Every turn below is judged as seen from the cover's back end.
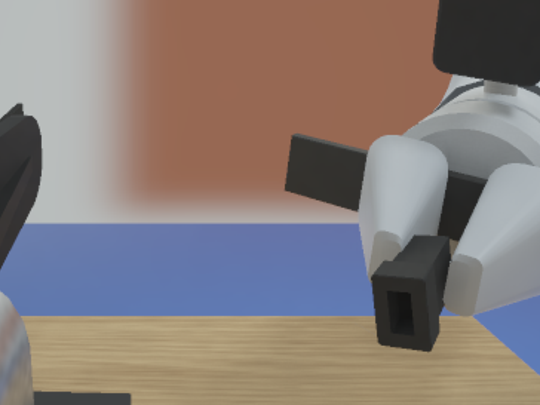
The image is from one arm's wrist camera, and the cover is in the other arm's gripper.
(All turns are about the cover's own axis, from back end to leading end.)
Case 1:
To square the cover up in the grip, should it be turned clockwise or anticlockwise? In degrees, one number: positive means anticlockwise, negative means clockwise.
15

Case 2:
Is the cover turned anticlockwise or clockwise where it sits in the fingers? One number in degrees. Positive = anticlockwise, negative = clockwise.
-15
